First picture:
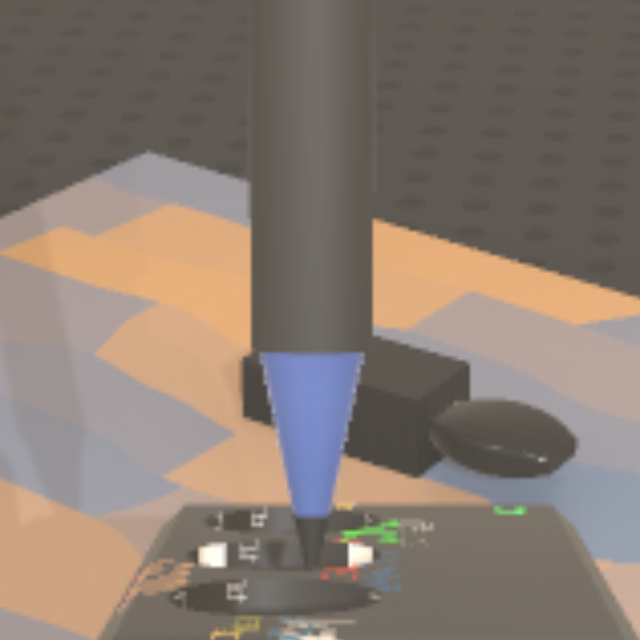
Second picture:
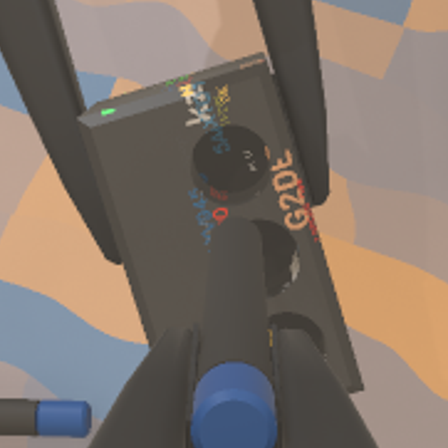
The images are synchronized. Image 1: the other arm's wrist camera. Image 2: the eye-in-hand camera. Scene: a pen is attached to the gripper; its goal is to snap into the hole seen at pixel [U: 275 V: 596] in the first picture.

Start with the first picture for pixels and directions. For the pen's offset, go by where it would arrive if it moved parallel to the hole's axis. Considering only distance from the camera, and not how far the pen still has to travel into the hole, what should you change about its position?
Move it closer to the camera

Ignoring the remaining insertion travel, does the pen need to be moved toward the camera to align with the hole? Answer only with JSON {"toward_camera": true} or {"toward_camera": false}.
{"toward_camera": true}

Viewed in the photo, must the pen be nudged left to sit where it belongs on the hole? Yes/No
Yes
